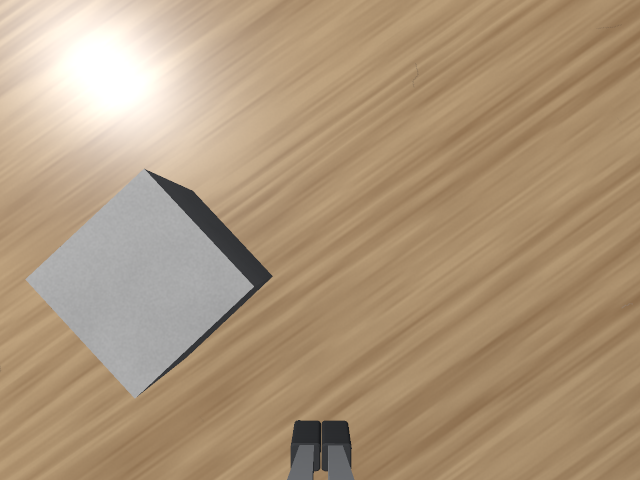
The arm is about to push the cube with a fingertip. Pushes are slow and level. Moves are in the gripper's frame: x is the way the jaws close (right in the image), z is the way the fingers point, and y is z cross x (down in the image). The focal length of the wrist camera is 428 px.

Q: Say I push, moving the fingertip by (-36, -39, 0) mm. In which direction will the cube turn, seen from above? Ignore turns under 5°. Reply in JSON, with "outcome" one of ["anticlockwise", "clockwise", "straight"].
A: {"outcome": "straight"}

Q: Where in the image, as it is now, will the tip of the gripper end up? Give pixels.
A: (210, 309)

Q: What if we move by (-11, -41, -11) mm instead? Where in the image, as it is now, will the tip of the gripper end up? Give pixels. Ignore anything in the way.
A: (286, 308)
